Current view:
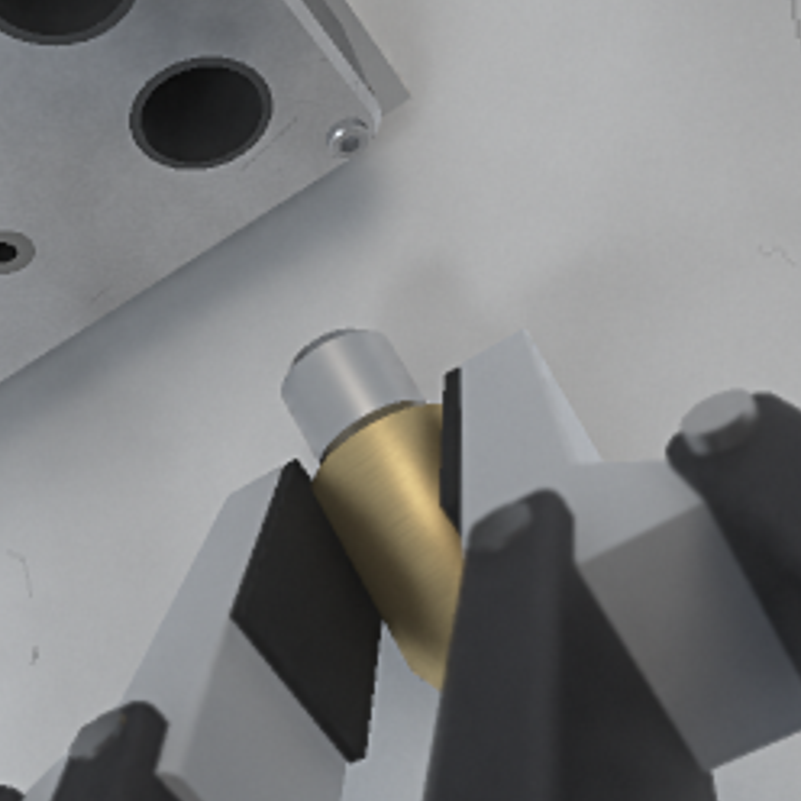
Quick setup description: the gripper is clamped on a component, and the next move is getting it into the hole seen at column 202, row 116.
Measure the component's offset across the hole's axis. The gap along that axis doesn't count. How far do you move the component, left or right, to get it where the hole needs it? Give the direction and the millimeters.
3.7 mm left

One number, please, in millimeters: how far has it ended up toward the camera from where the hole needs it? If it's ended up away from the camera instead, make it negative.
-8.9 mm

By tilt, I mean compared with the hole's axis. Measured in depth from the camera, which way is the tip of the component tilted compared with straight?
Toward the camera

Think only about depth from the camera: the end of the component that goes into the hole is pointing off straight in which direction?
Toward the camera

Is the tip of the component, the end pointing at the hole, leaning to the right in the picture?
No

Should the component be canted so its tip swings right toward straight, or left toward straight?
Right
